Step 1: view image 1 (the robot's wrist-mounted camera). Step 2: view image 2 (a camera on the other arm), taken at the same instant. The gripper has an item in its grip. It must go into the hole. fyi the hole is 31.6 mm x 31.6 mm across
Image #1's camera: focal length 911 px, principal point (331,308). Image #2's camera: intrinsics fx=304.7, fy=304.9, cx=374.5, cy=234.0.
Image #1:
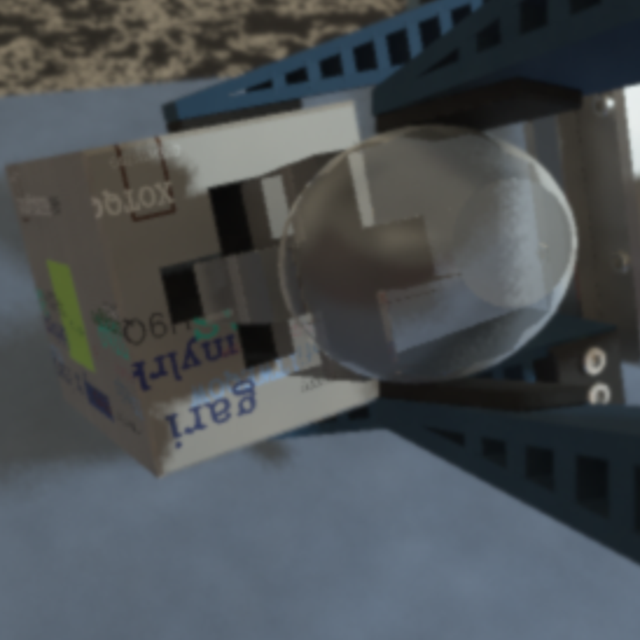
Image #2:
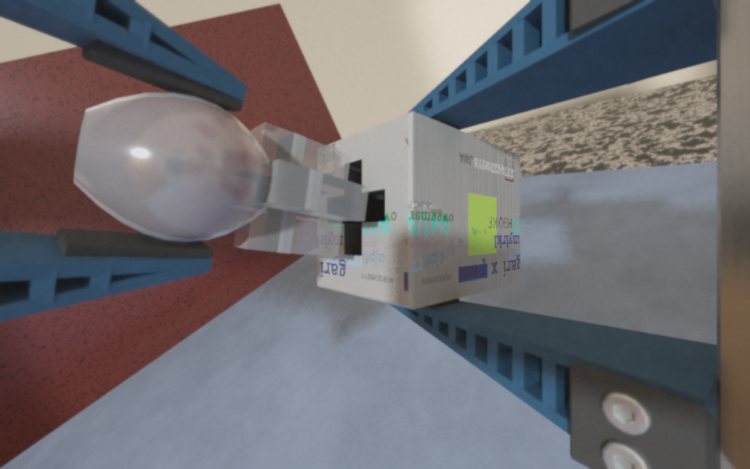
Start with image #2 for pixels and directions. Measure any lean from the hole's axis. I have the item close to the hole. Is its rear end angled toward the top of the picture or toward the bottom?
Top
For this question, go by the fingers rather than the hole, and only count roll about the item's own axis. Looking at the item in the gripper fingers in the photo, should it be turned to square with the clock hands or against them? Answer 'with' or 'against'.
with
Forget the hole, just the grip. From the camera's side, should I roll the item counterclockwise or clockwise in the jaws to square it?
clockwise
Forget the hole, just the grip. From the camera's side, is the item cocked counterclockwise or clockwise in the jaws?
counterclockwise
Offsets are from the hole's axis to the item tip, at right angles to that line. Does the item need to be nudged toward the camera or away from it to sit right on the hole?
Away from it
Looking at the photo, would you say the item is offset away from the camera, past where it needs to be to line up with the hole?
No
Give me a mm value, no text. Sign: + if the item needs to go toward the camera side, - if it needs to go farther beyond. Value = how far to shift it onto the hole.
-2.1
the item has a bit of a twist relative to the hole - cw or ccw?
cw
